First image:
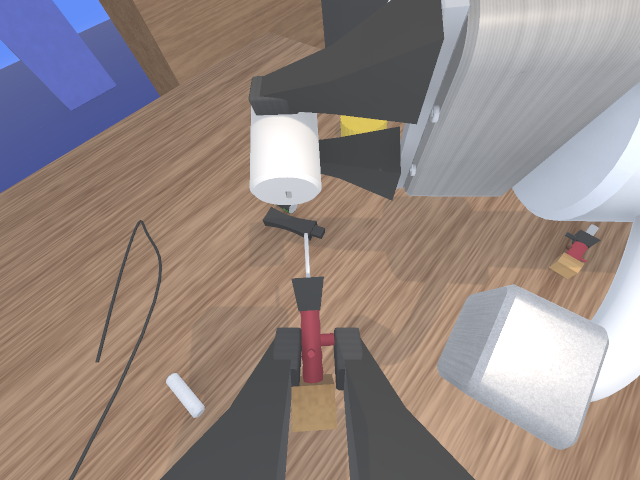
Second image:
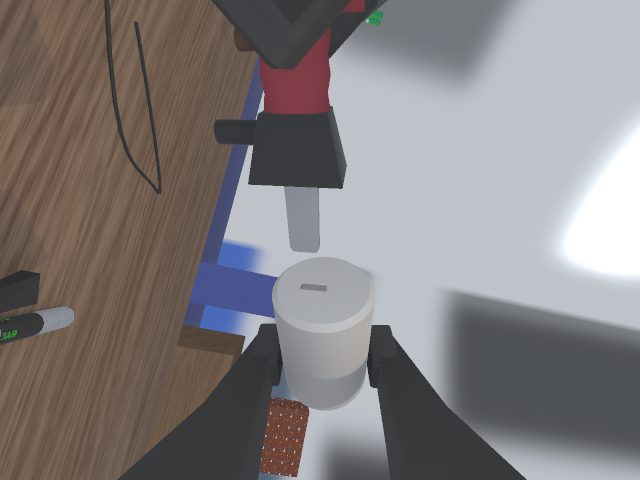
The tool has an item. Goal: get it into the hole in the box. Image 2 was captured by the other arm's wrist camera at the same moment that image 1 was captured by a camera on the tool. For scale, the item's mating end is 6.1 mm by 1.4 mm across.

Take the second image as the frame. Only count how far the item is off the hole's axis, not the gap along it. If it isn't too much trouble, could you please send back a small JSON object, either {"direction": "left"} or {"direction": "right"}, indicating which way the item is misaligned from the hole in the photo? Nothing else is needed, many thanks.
{"direction": "left"}

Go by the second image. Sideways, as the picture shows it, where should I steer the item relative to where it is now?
Further right

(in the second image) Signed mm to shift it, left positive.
-1 mm

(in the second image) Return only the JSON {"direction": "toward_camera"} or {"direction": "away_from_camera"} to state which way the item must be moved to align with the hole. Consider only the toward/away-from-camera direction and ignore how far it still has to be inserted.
{"direction": "away_from_camera"}

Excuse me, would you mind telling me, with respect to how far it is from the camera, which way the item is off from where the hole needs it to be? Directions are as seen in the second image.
Too near the camera
